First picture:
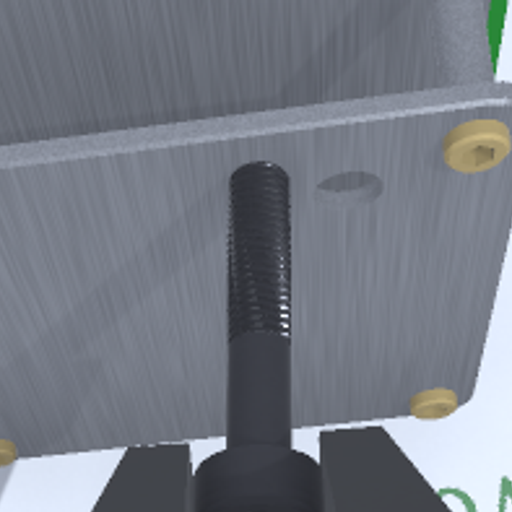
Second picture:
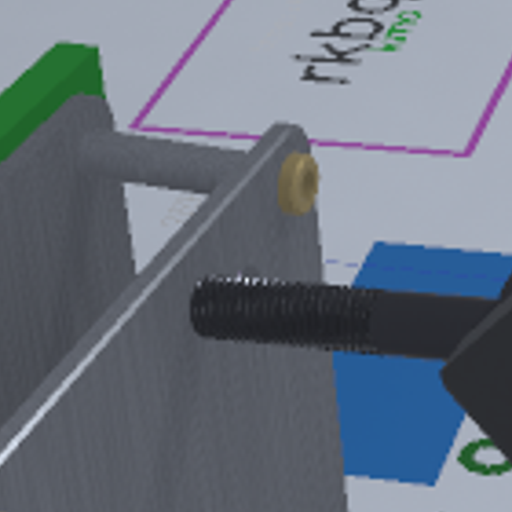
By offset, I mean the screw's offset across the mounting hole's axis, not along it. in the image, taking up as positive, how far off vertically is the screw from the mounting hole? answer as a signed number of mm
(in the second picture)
-1 mm
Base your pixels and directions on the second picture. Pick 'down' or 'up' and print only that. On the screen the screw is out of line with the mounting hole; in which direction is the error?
down
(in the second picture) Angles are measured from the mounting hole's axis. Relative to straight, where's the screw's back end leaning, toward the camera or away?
It's leaning toward the camera.
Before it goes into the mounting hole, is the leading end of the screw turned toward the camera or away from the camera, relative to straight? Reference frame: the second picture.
away
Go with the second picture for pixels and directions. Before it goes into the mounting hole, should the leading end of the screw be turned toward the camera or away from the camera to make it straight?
toward
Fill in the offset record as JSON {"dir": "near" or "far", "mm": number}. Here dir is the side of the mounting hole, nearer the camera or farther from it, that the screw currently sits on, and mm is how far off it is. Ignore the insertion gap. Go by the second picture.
{"dir": "near", "mm": 10}
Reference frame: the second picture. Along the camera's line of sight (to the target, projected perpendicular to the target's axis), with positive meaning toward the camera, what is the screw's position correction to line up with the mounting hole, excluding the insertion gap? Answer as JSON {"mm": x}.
{"mm": -10}
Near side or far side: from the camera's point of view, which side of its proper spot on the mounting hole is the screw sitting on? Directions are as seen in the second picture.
Near side
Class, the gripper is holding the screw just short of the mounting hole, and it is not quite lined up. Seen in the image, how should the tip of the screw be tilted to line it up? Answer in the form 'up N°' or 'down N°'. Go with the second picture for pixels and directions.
up 4°
